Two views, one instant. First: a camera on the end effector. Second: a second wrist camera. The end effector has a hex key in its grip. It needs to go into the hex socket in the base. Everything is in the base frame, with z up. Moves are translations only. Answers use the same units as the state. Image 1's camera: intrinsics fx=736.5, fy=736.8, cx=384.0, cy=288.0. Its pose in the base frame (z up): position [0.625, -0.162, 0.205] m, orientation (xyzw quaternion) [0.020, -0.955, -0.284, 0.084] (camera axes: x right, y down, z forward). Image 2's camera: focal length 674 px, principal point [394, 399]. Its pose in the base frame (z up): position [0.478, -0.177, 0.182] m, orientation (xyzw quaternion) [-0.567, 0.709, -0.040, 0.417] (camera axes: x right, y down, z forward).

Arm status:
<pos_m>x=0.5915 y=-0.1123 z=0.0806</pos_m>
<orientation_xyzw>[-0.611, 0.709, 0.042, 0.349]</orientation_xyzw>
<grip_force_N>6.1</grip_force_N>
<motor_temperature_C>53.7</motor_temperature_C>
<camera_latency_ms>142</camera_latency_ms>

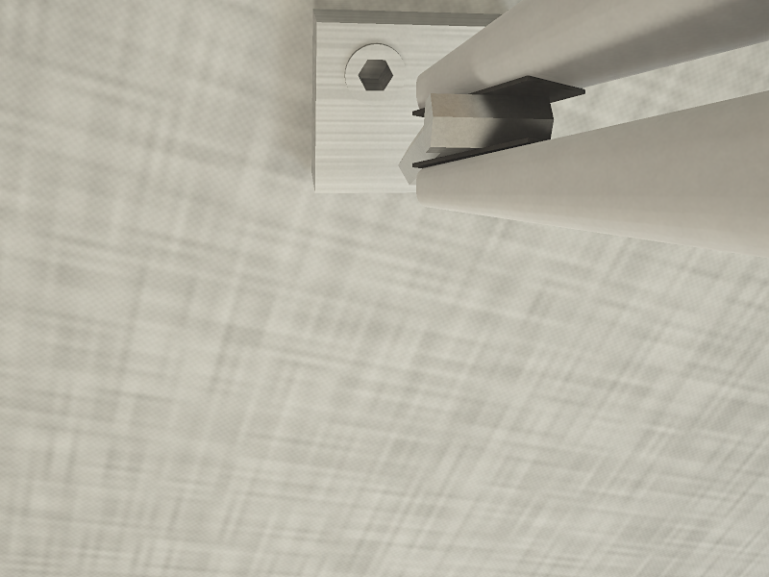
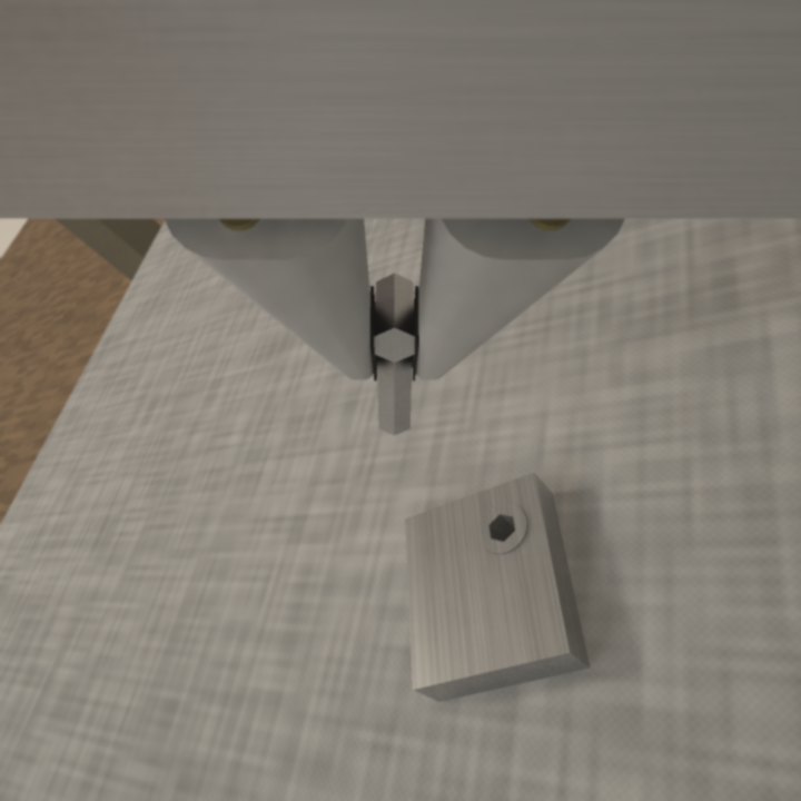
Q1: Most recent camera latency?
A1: 142 ms
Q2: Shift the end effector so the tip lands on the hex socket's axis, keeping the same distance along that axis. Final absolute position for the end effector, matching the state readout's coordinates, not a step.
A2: x=0.5915 y=-0.1109 z=0.0806
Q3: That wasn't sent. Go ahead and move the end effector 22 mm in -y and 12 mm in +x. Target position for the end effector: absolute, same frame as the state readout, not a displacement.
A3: x=0.6035 y=-0.1343 z=0.0806
